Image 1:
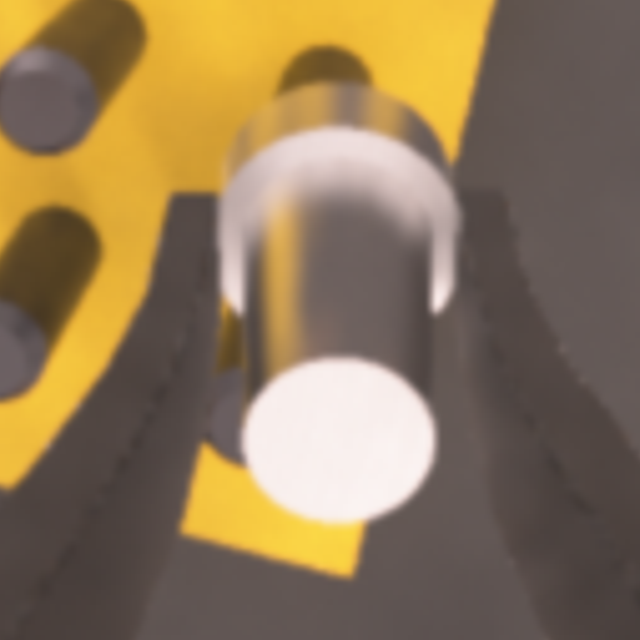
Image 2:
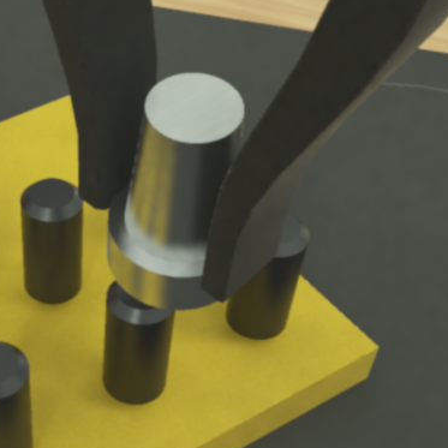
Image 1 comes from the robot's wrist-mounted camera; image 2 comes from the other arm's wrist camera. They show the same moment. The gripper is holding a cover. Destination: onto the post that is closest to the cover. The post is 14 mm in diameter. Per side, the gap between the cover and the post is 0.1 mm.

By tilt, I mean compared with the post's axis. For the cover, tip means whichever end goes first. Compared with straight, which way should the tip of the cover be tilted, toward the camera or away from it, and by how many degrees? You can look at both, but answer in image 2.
Toward the camera, 7.5°
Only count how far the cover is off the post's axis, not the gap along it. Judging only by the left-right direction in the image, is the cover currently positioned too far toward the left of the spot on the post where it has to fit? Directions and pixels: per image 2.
No
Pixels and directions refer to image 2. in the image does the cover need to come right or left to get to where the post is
left
